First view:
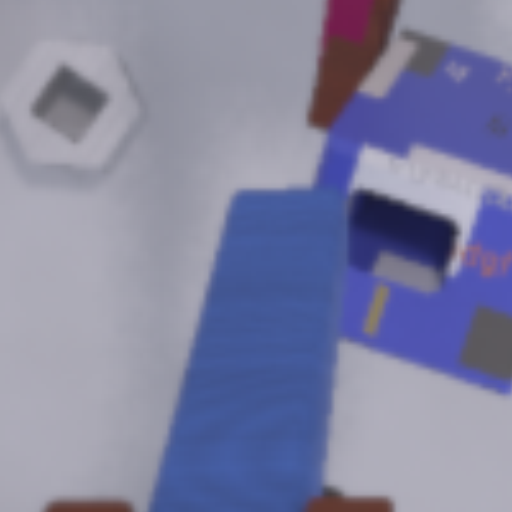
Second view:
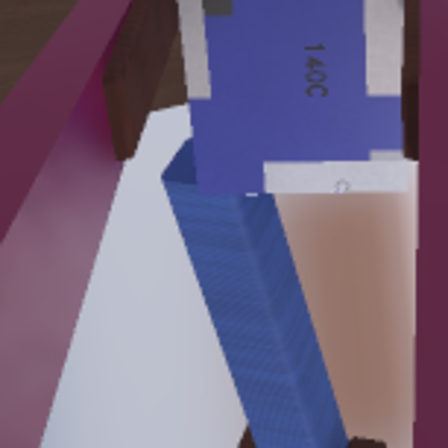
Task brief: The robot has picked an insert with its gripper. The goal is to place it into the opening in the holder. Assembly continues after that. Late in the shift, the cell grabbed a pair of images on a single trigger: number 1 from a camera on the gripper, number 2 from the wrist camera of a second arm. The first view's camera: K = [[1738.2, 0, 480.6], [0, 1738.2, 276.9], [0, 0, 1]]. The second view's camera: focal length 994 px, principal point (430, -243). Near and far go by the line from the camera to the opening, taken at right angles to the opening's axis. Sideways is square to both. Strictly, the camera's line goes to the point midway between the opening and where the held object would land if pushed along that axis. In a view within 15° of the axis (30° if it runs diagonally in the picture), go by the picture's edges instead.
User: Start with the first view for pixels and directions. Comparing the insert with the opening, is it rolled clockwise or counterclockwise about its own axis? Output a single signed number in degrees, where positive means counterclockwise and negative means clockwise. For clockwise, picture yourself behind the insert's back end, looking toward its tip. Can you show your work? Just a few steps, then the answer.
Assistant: Across its tip, its midline runs from (232, 228) to (347, 224)
Matched to the opening, that would run from (233, 212) to (345, 241)
So it's rolled about 19° counterclockwise
Answer: 19
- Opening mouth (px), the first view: (396, 240)
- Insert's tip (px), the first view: (289, 226)
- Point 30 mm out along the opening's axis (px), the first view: (326, 376)
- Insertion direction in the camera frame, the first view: [0.15, -0.39, 0.91]
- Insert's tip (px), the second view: (210, 161)
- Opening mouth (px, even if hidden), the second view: (286, 152)
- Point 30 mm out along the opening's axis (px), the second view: (297, 324)
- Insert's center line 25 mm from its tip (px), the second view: (256, 300)
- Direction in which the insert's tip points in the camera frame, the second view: [-0.18, -0.92, -0.35]
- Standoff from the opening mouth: 2.3 mm
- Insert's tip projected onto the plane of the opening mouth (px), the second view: (208, 147)
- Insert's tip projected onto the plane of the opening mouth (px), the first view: (295, 218)
